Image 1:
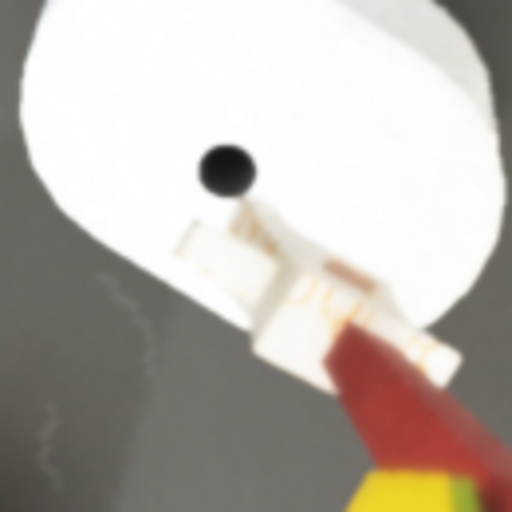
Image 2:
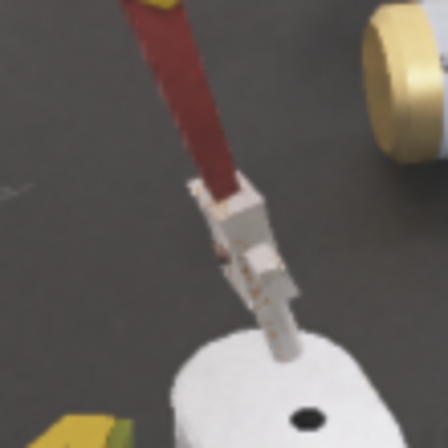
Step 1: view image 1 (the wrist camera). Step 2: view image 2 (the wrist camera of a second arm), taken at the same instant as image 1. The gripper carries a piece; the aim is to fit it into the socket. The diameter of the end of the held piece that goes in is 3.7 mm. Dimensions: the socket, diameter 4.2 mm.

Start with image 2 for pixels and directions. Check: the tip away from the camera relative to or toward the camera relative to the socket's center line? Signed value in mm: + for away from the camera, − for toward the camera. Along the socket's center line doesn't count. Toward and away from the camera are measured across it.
+0.7

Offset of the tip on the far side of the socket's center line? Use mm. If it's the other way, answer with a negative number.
+0.7

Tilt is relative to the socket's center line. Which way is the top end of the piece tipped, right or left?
It's tipped left.

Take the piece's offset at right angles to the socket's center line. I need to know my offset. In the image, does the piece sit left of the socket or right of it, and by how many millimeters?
Left of it, 1.9 mm

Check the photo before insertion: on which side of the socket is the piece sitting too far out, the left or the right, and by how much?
The left, 1.9 mm

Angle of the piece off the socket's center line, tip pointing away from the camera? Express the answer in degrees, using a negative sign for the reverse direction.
-8

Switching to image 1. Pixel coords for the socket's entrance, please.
(227, 171)

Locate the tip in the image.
(251, 222)

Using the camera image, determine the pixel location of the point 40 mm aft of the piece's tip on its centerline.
(480, 504)

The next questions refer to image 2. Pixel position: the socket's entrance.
(308, 419)

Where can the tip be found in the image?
(289, 354)

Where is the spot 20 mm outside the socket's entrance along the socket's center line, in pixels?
(304, 282)

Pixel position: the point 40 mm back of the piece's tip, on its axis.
(159, 26)

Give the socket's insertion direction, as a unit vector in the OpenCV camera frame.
[0.00, 0.74, 0.68]

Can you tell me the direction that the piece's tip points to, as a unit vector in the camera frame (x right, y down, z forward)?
[0.29, 0.78, 0.55]

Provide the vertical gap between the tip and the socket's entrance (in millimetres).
9.4 mm

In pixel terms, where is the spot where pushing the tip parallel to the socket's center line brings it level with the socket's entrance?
(291, 415)

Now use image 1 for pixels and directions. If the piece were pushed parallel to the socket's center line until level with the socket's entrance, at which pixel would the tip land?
(256, 164)

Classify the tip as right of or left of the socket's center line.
right

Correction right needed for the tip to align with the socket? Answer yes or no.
no
